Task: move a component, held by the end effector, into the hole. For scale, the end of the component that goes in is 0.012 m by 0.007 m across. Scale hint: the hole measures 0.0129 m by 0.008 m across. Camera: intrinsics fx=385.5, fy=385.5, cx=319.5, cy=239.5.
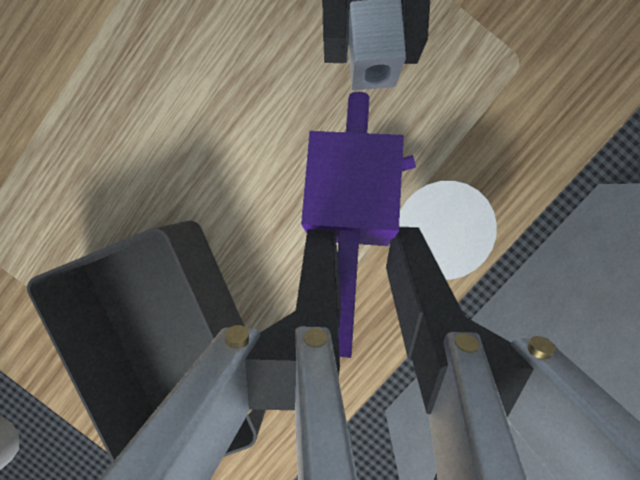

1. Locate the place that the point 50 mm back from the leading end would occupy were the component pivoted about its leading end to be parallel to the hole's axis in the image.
[370, 251]

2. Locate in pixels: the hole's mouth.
[376, 75]

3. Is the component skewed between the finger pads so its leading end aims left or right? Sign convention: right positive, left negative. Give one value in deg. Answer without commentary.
2

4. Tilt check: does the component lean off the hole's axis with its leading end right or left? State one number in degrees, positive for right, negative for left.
7

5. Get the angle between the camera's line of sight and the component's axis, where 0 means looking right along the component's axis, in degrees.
61 degrees

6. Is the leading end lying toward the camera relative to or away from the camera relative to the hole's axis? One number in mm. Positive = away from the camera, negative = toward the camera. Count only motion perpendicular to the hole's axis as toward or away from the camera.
-2.8

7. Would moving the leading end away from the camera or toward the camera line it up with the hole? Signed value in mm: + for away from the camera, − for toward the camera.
2.8

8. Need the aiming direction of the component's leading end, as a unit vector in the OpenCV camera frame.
[0.08, -0.98, 0.16]

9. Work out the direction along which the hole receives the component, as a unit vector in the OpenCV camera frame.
[-0.07, -1.00, 0.06]

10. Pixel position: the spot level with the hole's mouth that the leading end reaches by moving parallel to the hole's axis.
[356, 73]

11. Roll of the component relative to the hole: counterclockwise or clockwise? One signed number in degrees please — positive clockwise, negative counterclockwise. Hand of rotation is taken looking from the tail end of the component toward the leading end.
-2

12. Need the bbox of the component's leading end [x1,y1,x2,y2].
[348, 91, 369, 108]

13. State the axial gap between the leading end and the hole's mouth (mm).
9.1 mm

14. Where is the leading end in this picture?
[358, 100]

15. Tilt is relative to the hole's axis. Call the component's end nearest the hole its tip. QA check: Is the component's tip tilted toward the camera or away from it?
The tip is tilted 7° away from the camera.

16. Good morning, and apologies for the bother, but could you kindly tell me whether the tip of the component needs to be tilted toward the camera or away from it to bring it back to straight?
Toward

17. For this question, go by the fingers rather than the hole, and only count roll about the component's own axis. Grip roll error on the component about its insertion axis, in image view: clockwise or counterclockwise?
counterclockwise
